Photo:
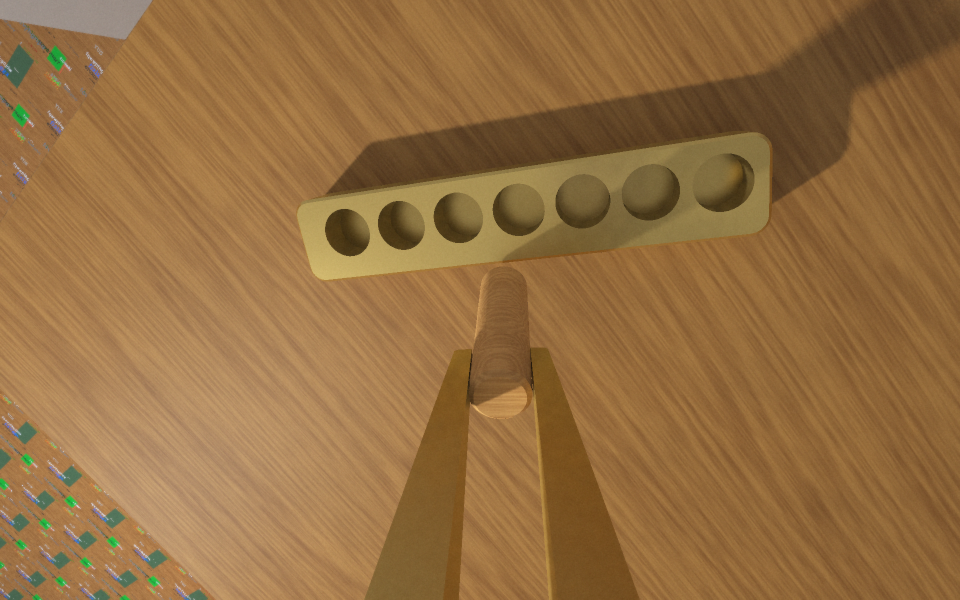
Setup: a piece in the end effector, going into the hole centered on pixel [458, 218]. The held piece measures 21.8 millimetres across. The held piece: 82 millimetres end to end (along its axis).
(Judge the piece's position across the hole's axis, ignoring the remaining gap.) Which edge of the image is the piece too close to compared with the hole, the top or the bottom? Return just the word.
bottom
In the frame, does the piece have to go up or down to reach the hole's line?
It has to go up in the frame.
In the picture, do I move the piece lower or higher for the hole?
Move it higher in the picture.
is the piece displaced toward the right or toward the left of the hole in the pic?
toward the right
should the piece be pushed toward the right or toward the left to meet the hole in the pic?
toward the left
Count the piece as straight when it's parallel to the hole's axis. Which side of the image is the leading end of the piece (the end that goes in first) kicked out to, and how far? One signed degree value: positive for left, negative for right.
8°
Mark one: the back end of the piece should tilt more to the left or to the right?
left
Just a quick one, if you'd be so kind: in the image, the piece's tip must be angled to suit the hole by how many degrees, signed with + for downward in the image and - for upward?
+10°
